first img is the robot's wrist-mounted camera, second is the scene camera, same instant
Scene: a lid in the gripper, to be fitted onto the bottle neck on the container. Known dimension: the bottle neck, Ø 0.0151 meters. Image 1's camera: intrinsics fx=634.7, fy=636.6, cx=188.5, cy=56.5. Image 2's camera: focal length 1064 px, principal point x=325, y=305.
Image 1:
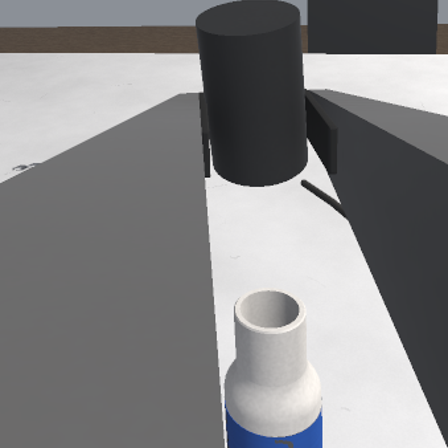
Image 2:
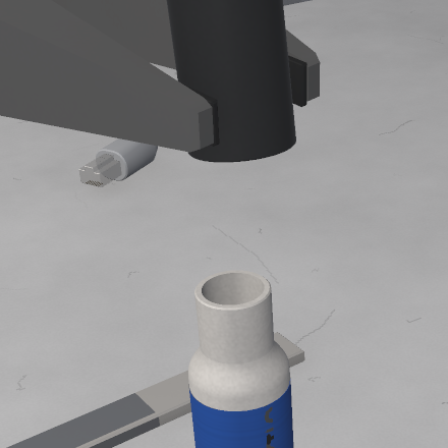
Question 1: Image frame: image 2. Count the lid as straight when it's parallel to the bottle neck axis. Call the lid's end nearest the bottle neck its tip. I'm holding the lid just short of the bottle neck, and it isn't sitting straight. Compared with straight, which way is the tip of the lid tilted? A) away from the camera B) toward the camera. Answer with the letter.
B
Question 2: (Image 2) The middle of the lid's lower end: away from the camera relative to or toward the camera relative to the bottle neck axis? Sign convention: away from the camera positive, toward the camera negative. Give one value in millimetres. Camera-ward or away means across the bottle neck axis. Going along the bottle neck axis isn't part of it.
-3.6
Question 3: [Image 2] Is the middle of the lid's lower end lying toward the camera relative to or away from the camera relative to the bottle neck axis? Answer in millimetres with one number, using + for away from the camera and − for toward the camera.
-3.6
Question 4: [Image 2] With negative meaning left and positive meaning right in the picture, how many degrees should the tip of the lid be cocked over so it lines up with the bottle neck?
-3°
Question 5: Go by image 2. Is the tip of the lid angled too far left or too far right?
Too far right
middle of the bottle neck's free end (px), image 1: x=269, y=308
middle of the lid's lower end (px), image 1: x=260, y=159
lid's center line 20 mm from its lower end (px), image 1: x=252, y=71
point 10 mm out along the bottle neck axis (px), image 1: x=268, y=266
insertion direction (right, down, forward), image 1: [0.06, 0.97, 0.25]
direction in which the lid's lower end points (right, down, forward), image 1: [0.12, 0.91, 0.39]
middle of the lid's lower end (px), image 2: x=242, y=147
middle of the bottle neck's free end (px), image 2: x=232, y=288
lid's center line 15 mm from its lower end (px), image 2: x=232, y=63
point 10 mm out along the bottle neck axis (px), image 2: x=229, y=244
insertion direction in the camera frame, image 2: [0.02, 0.85, 0.53]
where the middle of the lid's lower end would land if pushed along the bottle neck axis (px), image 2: x=252, y=296
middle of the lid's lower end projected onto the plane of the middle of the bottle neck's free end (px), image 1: x=265, y=293
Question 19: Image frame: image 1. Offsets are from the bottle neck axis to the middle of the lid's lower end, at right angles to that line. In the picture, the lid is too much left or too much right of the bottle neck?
Too much left
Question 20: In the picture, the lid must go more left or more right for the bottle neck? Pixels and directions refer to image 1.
More right
